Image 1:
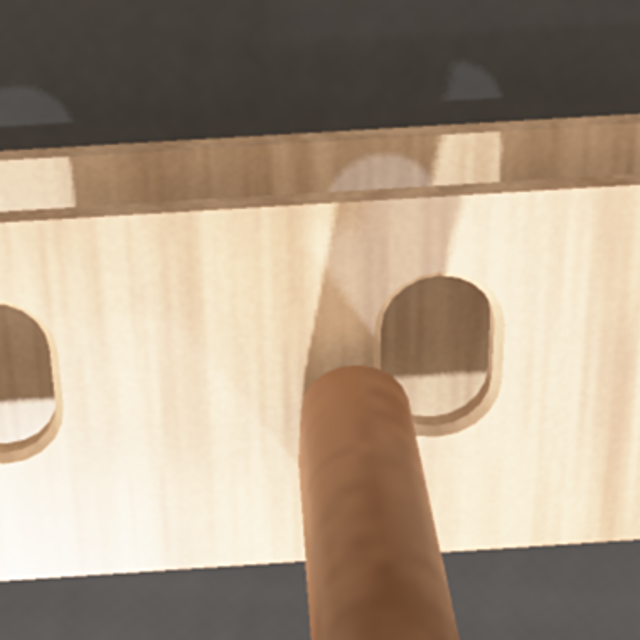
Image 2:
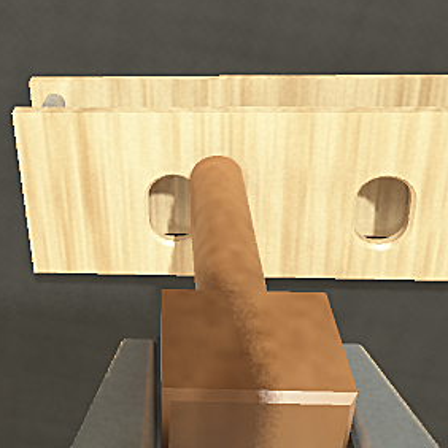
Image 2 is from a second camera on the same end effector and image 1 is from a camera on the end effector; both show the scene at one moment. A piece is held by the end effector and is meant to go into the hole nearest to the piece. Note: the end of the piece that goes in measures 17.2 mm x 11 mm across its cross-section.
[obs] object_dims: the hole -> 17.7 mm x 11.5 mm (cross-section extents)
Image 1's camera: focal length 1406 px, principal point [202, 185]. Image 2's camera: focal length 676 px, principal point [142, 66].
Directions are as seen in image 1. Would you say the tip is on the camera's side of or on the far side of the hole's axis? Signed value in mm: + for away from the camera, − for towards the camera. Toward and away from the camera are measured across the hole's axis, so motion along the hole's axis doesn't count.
5

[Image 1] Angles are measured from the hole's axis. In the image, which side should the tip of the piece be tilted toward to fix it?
Left

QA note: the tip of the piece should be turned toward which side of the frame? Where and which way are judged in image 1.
Left

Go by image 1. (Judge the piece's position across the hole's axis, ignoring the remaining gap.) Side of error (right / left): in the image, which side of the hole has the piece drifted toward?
Left

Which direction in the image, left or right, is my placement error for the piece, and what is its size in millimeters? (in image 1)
Left, 11 mm

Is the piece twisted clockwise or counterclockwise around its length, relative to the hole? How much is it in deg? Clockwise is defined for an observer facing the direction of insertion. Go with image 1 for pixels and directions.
clockwise, 3°

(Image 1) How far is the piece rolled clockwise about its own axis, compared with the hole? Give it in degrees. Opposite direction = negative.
3

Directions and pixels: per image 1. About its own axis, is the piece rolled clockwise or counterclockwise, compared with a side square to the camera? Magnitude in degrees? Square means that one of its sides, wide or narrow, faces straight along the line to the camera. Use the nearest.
clockwise, 10°
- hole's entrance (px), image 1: [438, 356]
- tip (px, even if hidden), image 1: [353, 435]
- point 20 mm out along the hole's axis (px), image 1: [483, 474]
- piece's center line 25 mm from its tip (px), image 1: [376, 601]
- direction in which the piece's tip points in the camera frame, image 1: [0.02, -0.41, 0.91]
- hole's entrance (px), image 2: [174, 211]
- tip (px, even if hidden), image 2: [215, 188]
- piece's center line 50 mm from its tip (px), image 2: [242, 387]
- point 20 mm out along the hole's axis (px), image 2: [170, 273]
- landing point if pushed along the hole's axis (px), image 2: [215, 183]
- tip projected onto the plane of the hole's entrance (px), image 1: [350, 423]

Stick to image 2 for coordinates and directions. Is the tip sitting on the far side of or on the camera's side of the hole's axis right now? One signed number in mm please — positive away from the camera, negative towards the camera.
-8

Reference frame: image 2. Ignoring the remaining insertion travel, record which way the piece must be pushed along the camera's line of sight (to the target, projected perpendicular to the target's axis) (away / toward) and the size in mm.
Away, 8 mm
